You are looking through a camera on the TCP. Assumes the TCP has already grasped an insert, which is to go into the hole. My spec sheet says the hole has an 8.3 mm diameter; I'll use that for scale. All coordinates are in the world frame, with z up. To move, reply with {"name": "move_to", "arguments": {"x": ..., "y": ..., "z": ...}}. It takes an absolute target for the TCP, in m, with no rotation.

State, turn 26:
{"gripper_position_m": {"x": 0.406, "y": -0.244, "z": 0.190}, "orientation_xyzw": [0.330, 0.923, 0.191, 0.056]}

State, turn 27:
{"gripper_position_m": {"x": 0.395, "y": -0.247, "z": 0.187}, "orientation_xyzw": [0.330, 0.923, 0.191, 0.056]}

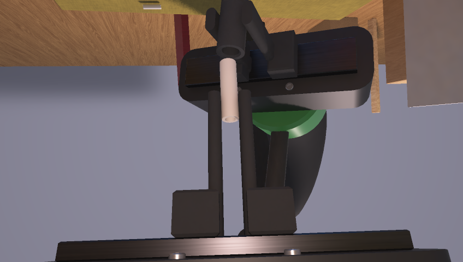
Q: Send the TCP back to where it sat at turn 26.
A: {"name": "move_to", "arguments": {"x": 0.406, "y": -0.244, "z": 0.190}}
